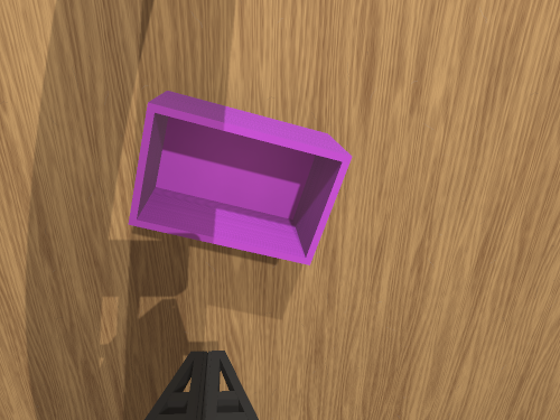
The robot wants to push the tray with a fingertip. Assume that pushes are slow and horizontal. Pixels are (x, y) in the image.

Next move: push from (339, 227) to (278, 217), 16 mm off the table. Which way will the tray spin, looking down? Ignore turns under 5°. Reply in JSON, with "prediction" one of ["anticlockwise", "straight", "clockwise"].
{"prediction": "clockwise"}
